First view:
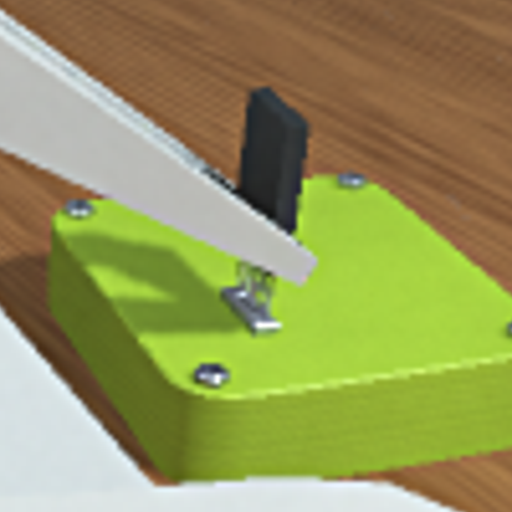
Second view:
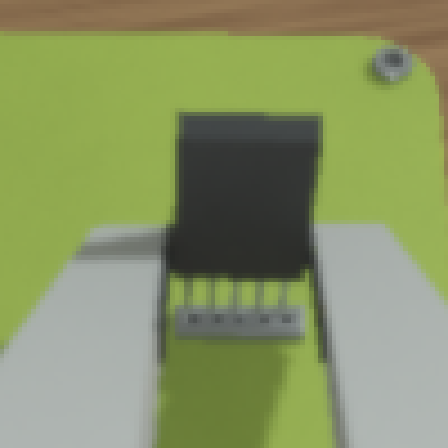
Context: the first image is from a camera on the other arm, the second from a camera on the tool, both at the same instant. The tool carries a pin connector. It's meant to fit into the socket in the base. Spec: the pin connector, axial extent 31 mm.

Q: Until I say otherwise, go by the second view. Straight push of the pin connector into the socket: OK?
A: No. Swing the pin connector's back end 3° left and 2° towards the camera, pivoting on its tip. Move the pin connector 1 mm right and 1 mm towards the camera. Then slide it straight in.
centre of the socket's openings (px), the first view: (249, 303)
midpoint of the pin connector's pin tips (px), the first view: (252, 298)
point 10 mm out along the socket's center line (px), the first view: (254, 241)
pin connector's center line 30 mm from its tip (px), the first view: (278, 110)
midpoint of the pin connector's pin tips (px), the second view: (234, 309)
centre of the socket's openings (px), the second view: (239, 317)
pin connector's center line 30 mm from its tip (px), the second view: (249, 131)
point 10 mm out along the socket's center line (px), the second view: (239, 267)
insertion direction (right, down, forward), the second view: [-0.06, 0.63, 0.77]
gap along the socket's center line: 0 mm
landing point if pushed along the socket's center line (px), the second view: (234, 311)
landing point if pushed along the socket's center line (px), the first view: (252, 301)
